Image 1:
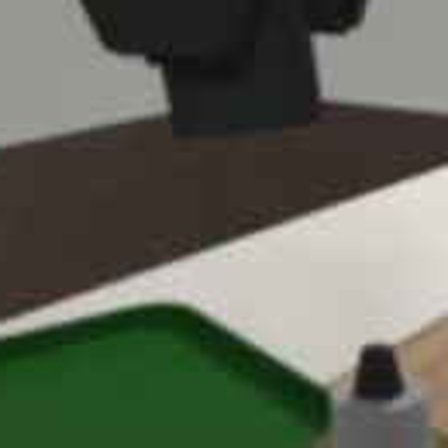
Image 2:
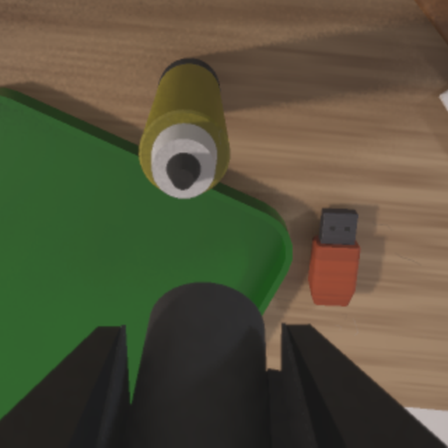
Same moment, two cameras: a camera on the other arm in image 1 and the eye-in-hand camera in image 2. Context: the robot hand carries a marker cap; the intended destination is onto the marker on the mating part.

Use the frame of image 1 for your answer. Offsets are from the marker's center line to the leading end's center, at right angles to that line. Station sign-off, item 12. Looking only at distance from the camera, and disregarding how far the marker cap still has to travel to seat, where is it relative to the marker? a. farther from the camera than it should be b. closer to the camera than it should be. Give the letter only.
a

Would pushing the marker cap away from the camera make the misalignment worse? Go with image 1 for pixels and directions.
Yes

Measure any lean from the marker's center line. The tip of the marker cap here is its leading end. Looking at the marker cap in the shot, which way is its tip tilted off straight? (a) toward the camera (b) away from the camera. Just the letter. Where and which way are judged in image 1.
a

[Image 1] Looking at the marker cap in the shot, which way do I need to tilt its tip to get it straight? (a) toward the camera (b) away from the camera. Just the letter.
b

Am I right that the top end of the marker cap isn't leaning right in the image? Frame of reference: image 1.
Yes

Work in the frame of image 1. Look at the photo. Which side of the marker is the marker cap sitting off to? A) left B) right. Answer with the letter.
A
